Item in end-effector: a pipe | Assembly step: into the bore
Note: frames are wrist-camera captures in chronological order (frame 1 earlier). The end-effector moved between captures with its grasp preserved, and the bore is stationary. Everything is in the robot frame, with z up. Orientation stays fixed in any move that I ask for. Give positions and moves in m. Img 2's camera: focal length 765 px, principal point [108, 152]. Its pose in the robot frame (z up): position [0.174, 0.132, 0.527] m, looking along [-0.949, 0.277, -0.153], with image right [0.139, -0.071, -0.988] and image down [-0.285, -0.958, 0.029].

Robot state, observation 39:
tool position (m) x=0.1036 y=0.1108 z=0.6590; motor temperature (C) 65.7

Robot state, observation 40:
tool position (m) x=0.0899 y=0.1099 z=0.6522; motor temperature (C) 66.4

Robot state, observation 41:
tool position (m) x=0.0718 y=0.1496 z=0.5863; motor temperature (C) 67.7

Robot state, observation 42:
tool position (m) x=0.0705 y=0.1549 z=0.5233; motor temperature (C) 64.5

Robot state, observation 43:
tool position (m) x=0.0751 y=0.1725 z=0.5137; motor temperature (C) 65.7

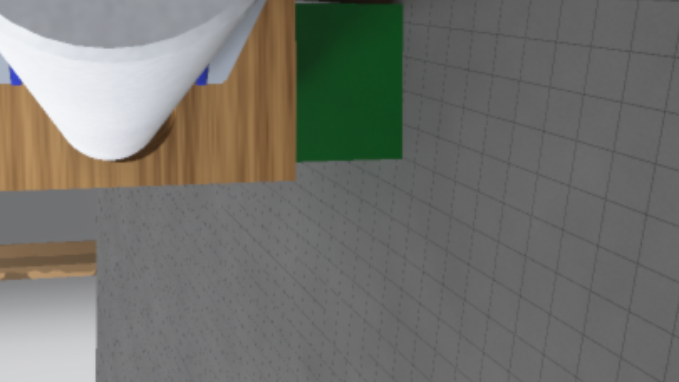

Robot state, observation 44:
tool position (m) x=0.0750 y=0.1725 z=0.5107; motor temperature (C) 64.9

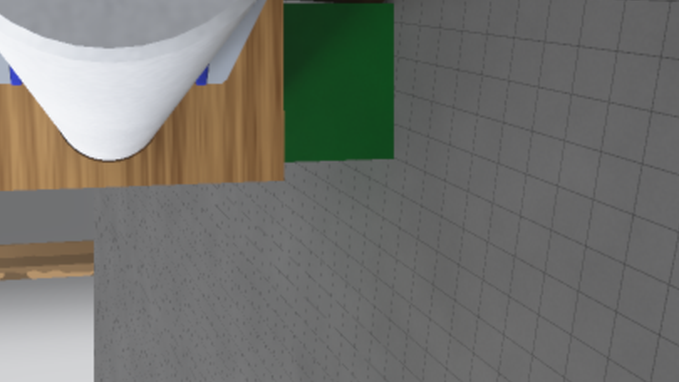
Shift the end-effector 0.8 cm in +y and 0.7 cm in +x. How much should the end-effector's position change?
x=0.0070 y=0.0080 z=0.0000
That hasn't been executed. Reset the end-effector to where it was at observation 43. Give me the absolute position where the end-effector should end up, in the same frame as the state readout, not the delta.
x=0.0751 y=0.1725 z=0.5137
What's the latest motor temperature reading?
64.9 C
